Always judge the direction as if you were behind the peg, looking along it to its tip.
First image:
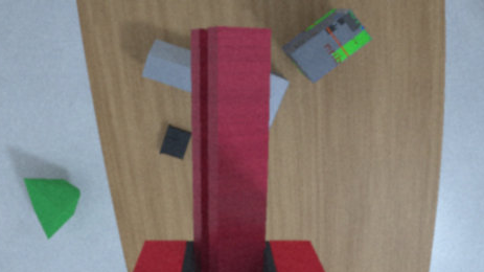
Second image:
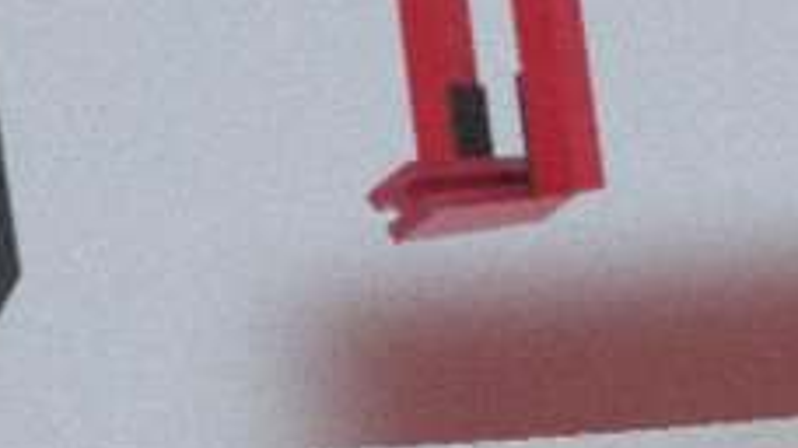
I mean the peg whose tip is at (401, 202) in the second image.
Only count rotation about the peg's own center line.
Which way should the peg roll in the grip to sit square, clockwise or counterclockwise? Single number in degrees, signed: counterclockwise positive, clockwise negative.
28
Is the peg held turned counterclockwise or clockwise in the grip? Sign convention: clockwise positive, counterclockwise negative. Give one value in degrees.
28
